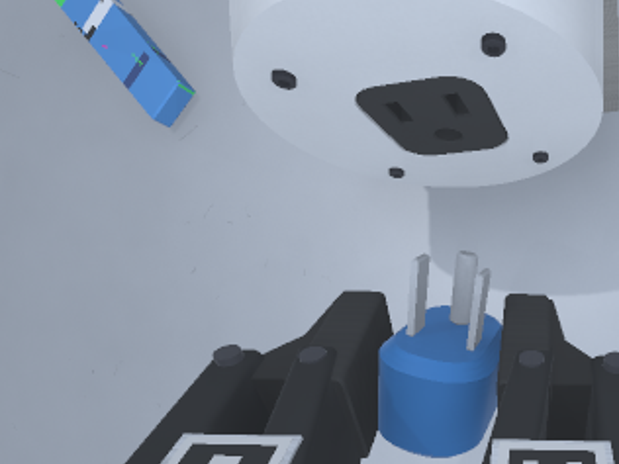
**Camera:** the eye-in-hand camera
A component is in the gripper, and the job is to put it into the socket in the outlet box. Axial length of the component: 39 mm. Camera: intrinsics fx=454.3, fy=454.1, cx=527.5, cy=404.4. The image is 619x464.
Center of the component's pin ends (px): [459, 258]
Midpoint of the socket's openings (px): [437, 123]
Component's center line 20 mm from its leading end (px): [450, 348]
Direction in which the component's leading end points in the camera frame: [0.19, -0.85, -0.50]
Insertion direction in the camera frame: [-0.01, -1.00, -0.09]
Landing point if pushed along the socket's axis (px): [456, 98]
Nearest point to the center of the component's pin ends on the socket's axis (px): [441, 268]

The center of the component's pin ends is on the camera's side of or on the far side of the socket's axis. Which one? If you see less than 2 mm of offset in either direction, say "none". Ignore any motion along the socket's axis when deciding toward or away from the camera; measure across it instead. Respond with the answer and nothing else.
Camera's side

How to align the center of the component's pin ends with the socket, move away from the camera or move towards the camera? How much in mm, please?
9.8 mm away

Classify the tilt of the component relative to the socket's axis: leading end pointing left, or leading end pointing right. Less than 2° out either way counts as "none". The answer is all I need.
Right

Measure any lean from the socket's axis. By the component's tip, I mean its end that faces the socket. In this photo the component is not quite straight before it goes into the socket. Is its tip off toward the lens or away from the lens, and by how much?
Toward the lens, 27°
